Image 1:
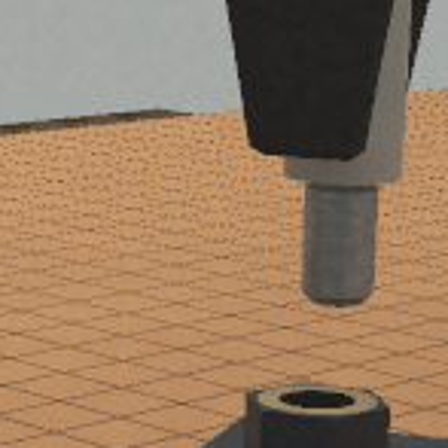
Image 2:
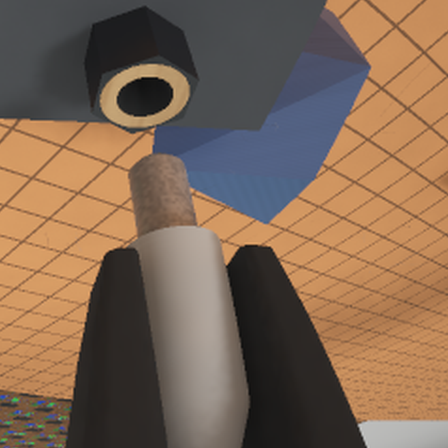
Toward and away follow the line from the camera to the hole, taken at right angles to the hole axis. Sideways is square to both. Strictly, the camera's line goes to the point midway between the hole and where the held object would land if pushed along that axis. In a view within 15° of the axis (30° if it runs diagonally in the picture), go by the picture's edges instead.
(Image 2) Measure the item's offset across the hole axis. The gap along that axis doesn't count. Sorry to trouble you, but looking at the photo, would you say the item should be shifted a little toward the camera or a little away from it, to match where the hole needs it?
toward

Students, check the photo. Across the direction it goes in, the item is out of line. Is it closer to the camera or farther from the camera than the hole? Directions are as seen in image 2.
Farther

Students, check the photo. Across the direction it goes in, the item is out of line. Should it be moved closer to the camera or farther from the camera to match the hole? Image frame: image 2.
Closer

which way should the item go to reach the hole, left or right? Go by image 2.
right
